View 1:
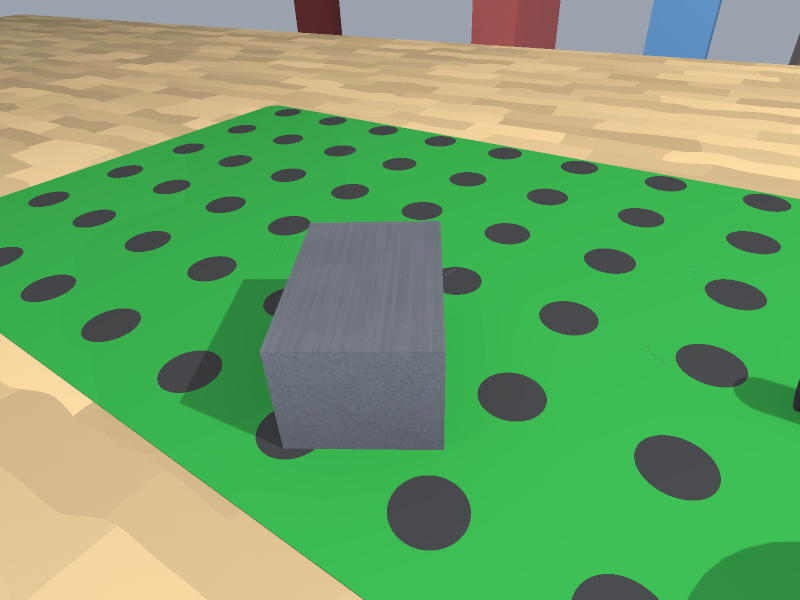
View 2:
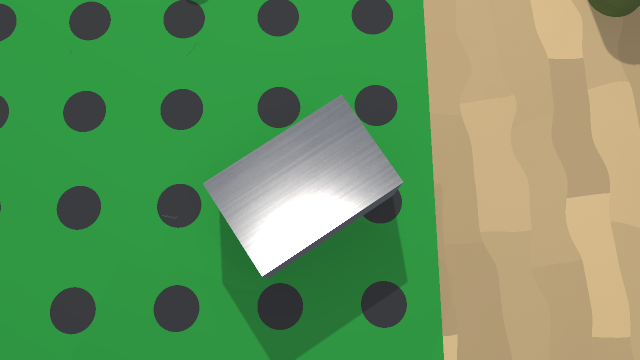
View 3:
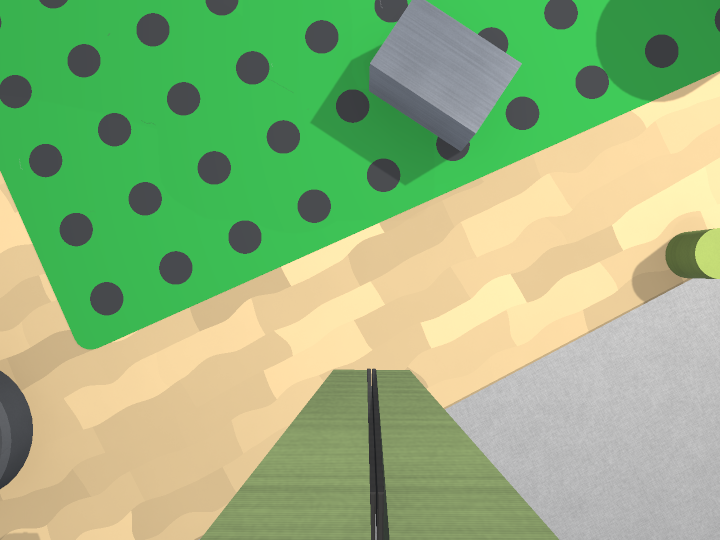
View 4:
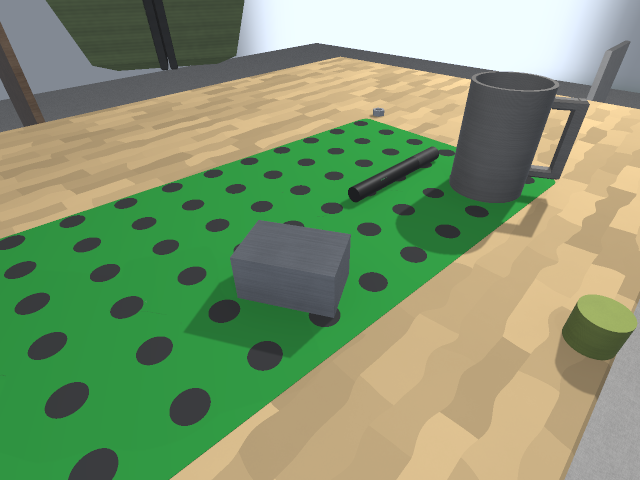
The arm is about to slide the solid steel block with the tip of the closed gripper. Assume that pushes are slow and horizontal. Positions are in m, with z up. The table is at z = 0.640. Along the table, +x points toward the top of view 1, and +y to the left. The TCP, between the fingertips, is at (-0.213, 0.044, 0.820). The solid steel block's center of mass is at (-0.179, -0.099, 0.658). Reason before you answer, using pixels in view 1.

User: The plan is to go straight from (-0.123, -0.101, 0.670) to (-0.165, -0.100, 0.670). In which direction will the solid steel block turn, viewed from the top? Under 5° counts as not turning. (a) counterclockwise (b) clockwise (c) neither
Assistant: Center of mass: (369, 323)
Path: (379, 213) to (372, 270)
Looking along the push, its line passes 0.001 m left of the center of mass.
That leaves almost no lever to turn it.
Answer: c
